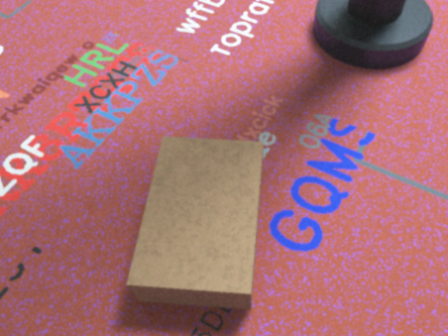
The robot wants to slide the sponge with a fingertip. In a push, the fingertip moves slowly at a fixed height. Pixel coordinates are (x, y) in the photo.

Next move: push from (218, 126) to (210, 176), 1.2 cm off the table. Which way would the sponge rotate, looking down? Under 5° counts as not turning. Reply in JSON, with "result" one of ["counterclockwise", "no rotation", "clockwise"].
{"result": "no rotation"}
